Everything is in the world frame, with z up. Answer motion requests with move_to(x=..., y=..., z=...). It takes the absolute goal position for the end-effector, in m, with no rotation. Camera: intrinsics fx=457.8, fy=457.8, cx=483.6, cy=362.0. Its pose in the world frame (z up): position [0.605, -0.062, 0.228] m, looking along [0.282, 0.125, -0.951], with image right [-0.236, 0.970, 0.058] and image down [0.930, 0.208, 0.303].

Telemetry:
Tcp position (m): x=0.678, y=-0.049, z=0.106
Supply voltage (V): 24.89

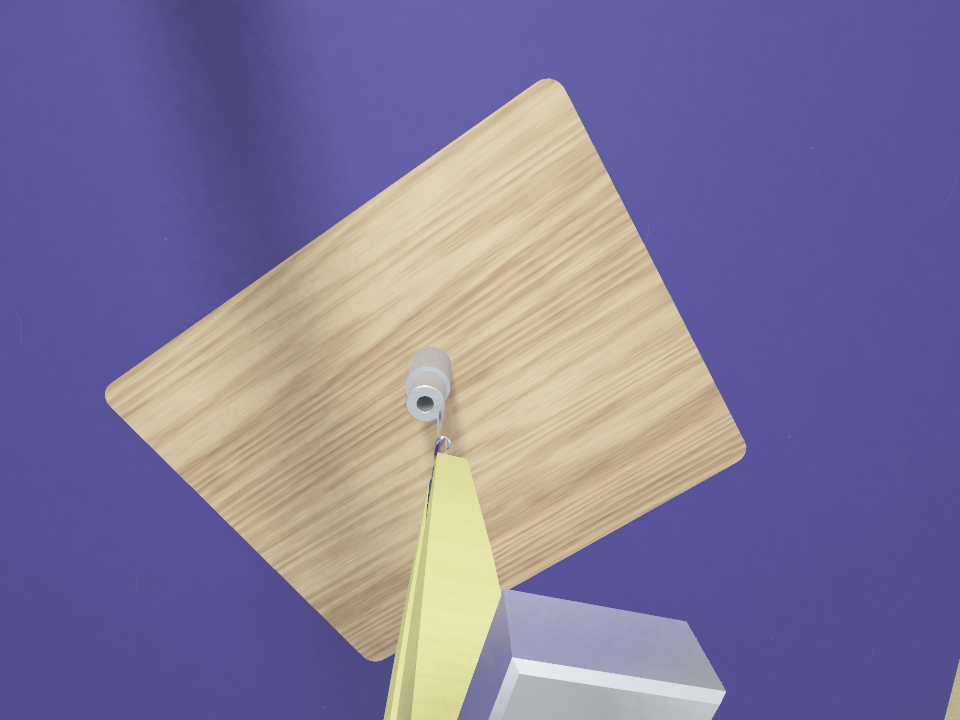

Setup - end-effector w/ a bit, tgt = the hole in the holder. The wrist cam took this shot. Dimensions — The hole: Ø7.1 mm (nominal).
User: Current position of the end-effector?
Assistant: x=0.678, y=-0.049, z=0.106

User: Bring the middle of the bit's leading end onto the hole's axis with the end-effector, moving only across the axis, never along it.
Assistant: move_to(x=0.678, y=-0.058, z=0.106)

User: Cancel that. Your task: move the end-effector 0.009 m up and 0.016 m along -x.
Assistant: move_to(x=0.662, y=-0.049, z=0.115)
